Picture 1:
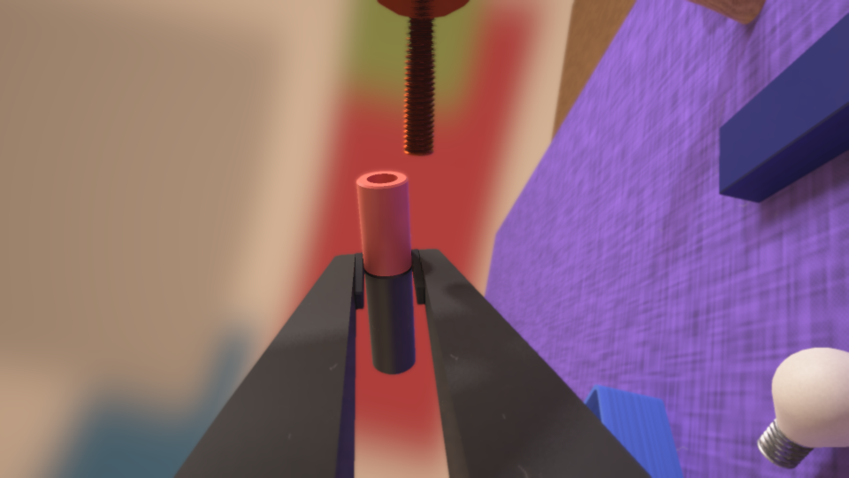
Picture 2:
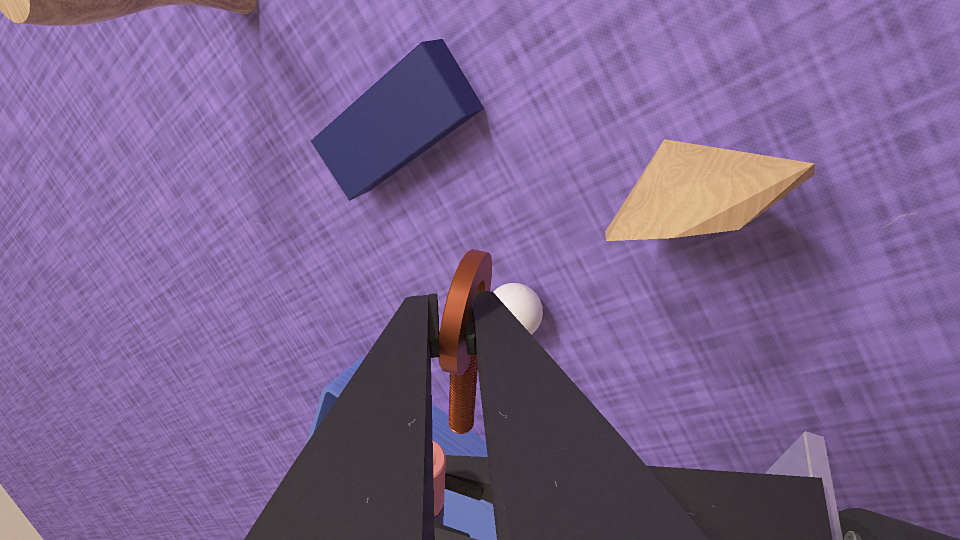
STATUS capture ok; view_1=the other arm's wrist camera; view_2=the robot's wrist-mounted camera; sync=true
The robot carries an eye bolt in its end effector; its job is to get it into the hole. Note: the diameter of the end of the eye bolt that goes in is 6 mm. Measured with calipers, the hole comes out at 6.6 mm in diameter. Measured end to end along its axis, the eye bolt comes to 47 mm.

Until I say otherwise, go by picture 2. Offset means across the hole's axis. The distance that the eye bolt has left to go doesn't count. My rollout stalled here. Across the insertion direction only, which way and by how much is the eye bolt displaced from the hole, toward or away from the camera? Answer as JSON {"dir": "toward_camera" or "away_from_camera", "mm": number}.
{"dir": "away_from_camera", "mm": 4.9}
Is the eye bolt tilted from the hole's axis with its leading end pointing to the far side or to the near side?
Near side
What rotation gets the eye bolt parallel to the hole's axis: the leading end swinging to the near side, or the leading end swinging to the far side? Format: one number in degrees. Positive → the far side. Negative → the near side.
3
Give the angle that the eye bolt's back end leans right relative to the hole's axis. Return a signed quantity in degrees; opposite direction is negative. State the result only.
0
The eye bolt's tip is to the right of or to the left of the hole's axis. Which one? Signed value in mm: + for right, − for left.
8.7
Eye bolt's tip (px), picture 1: (418, 152)
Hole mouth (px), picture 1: (382, 178)
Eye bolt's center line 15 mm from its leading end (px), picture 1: (420, 70)
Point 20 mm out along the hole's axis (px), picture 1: (375, 78)
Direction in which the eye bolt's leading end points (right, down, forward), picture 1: [-0.02, 0.92, 0.40]
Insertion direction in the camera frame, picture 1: [0.03, 0.91, 0.42]
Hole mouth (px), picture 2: (422, 458)
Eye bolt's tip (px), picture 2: (461, 423)
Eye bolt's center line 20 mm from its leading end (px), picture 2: (464, 365)
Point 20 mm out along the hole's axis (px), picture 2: (421, 408)
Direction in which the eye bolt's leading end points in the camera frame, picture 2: [-0.05, 0.78, 0.62]
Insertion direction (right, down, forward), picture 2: [-0.06, 0.74, 0.67]
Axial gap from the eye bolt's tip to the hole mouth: 6.9 mm
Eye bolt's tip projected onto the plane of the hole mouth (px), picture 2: (459, 440)
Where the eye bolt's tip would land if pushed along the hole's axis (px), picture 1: (419, 187)
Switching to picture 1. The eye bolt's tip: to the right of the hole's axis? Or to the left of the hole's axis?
Right
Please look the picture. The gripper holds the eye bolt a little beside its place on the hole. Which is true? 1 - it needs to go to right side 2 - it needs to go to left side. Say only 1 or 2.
2
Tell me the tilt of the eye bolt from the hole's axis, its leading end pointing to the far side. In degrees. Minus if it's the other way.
-1
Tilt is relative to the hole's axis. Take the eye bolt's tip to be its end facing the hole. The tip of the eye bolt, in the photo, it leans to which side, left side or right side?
left
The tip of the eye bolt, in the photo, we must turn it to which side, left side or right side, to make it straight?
right
